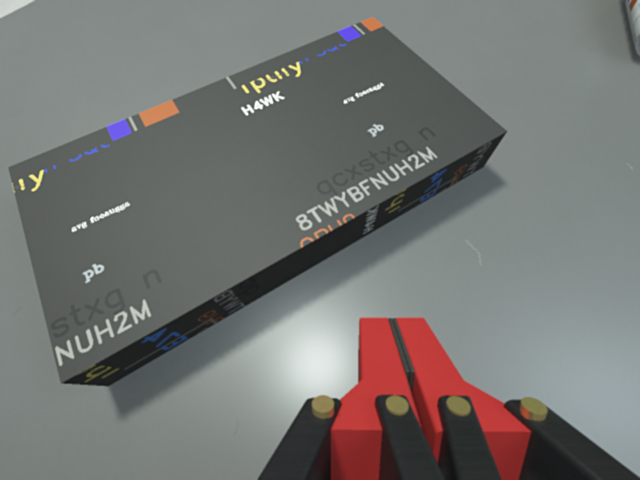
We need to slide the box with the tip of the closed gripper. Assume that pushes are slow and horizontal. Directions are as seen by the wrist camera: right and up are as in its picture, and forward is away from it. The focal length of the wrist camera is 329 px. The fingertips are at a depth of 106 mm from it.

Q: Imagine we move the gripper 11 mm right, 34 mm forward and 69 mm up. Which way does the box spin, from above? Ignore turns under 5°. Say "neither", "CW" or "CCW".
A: CCW

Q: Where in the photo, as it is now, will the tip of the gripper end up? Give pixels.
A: (398, 153)

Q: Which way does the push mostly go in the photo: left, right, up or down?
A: up

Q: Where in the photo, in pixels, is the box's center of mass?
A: (265, 167)

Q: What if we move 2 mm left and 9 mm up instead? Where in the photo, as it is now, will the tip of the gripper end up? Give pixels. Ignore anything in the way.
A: (385, 314)
